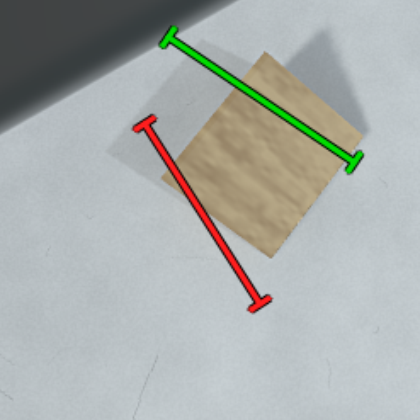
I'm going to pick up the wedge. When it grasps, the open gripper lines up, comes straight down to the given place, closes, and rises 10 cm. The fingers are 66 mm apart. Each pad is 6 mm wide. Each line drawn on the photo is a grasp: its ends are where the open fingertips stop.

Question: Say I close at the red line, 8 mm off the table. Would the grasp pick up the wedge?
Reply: No
